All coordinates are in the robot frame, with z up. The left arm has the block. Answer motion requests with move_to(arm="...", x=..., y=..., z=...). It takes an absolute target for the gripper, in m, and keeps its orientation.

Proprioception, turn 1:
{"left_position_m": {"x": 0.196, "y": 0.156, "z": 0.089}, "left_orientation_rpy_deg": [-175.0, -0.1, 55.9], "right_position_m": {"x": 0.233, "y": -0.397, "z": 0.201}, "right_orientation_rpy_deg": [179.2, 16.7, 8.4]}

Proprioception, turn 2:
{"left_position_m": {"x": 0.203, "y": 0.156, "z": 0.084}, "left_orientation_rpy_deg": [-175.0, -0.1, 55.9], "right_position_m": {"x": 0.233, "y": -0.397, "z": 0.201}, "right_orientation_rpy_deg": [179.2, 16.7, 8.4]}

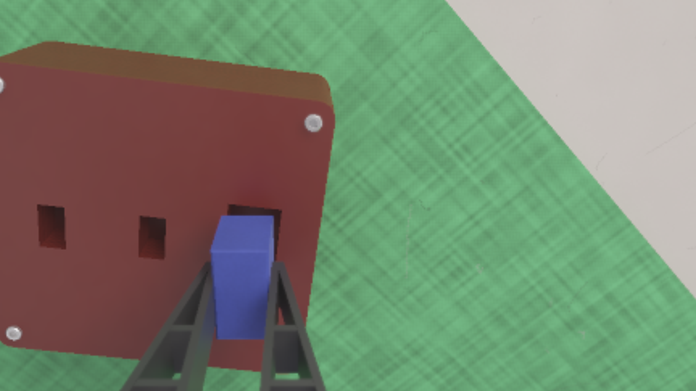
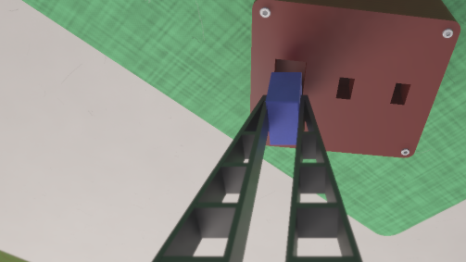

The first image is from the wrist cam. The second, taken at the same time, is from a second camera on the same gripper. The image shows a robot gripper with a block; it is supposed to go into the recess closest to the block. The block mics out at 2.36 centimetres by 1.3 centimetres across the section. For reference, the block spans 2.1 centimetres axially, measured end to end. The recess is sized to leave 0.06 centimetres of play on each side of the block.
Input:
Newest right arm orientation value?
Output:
[179.2, 16.7, 8.4]
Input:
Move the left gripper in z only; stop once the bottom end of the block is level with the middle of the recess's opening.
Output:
move_to(arm="left", x=0.203, y=0.156, z=0.077)
